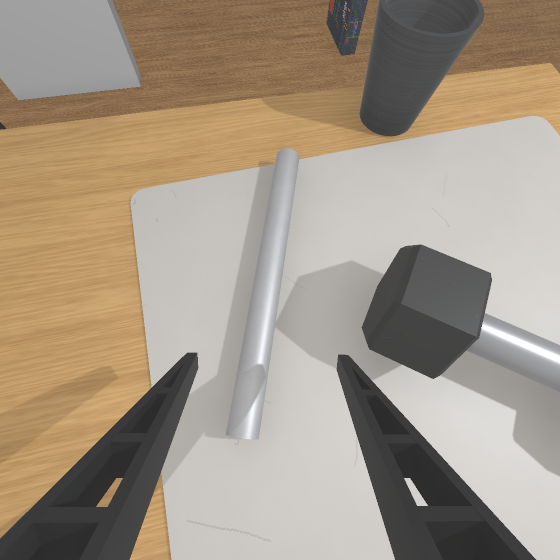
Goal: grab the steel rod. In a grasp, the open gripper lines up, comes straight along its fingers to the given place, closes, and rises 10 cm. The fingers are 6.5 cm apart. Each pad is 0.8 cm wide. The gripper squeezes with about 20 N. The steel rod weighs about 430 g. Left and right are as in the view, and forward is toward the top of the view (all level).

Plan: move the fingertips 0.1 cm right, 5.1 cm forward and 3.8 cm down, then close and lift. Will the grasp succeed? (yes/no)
no

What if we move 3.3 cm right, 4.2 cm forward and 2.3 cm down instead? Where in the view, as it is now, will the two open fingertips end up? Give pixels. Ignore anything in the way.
[270, 293] and [379, 295]

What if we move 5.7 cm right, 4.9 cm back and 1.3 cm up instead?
[332, 490] and [502, 490]
